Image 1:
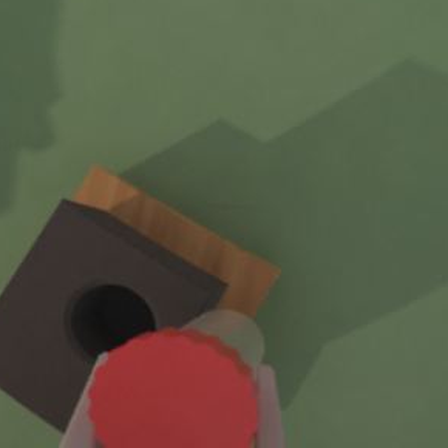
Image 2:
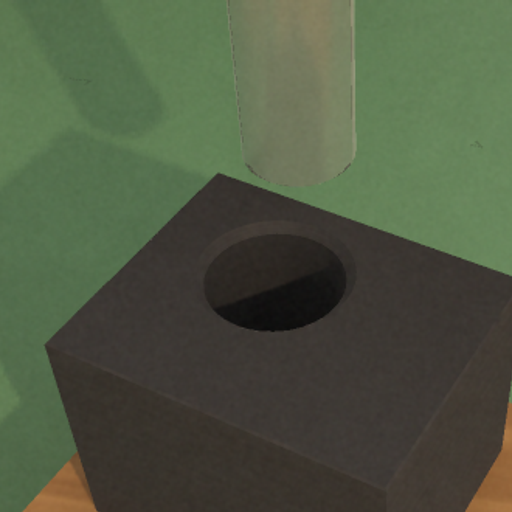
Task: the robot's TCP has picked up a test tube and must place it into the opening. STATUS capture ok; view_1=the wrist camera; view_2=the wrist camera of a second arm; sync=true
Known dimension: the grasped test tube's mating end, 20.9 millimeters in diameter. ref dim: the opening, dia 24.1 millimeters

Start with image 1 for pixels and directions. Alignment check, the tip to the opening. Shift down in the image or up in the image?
up

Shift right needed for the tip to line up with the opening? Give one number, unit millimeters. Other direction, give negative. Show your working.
Tip at [224, 345], opening at [111, 325]
Gap along the axis ≈ 1.1 mm
Pushed straight in, it lands at [224, 344]
Its miss has a component of 114.8 px right
Scale that way ≈ 3.72 px/mm
Offset = 114.8 / 3.72 = 30.9 mm
=> -30.9

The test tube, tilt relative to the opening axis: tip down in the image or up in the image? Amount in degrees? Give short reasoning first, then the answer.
Tip at [224, 345]
50 mm back along its center line: [197, 379]
If it were straight, that would be at [197, 379]
The difference has a component of 0.0 px up in the image
At about 4.66 px/mm, that's 0.0 / 4.66 = 0.0 mm
Its back end leans asin(0.0 / 50) = 0° that way
=> 0°

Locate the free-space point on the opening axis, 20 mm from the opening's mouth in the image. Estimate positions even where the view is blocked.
[89, 332]

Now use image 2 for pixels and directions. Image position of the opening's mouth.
[274, 273]

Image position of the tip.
[299, 154]

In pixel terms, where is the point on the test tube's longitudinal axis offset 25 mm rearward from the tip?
[292, 31]

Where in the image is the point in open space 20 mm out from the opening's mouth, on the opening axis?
[266, 176]

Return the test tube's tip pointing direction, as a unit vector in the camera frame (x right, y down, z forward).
[0.00, 0.65, 0.76]

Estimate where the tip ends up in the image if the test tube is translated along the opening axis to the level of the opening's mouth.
[299, 160]

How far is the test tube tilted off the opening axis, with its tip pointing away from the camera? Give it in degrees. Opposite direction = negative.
0
